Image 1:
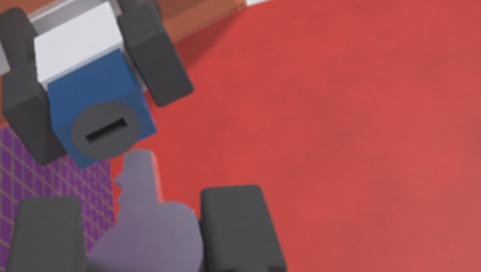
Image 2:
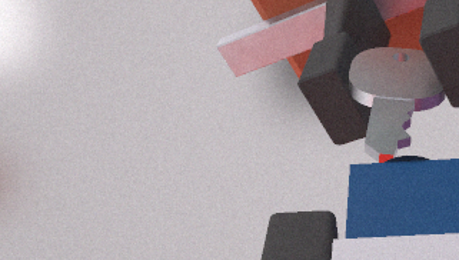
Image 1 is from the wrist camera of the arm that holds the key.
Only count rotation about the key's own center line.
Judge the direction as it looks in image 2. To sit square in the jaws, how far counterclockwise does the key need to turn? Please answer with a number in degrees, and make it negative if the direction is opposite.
+28

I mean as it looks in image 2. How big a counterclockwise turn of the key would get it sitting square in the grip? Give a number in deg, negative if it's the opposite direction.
+28

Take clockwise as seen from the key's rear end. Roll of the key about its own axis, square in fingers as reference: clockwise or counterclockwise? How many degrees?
28 degrees counterclockwise

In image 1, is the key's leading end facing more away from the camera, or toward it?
Away

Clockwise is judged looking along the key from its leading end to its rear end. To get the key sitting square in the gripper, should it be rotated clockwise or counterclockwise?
Counterclockwise
